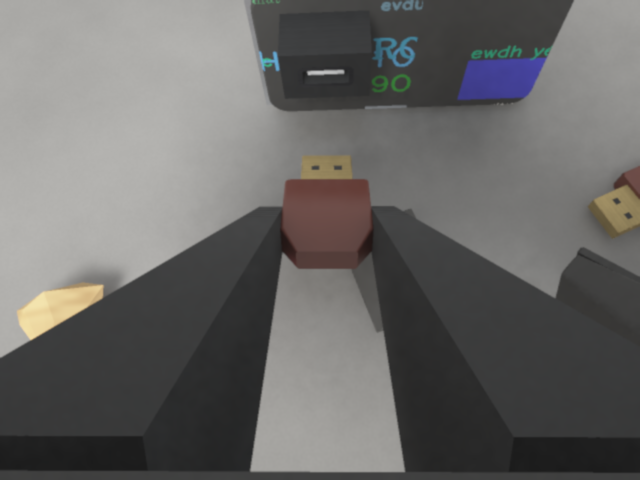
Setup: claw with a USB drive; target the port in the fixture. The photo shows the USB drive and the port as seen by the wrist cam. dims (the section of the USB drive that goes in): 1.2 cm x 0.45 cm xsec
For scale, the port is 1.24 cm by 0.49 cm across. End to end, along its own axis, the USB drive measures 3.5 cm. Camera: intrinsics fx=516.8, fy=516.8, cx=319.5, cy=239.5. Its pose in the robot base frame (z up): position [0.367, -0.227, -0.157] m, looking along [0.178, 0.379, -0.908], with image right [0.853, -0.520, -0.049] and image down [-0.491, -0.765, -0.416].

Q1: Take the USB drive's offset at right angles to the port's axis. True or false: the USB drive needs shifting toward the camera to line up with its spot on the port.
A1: True
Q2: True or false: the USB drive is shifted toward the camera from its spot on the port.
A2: False
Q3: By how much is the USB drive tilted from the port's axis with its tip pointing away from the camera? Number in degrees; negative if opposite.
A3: 24
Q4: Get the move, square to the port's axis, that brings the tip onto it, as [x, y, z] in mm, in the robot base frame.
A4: [0.0, 0.0, 1.1]
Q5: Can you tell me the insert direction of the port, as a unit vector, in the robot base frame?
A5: [0.52, 0.85, 0.00]
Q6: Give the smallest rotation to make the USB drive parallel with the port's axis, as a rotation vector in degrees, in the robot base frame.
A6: [20, -12, -1]
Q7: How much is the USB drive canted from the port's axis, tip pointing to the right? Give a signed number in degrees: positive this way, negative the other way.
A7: 0
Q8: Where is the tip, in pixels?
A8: x=326, y=162
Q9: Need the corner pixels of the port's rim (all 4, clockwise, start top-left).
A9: x=301, y=71, x=349, y=69, x=349, y=82, x=303, y=84
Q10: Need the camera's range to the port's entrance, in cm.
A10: 14.5 cm
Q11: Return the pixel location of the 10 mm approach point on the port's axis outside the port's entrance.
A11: x=326, y=107
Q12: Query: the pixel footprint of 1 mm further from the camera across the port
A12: 2.6
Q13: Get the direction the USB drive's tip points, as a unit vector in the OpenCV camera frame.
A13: [0.01, -0.66, 0.75]
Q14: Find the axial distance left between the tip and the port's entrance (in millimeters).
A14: 26
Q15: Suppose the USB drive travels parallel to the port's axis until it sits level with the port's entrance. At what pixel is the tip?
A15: x=325, y=79
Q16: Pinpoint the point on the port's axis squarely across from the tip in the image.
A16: x=326, y=160
